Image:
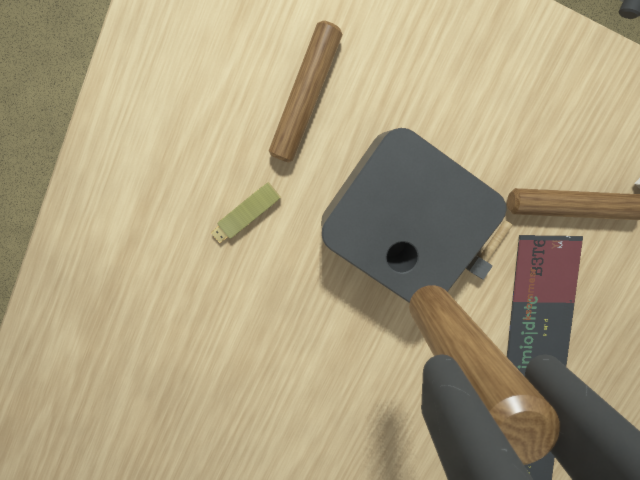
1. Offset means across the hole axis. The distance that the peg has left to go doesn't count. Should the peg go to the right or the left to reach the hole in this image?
The right

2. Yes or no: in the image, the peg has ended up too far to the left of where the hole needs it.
Yes
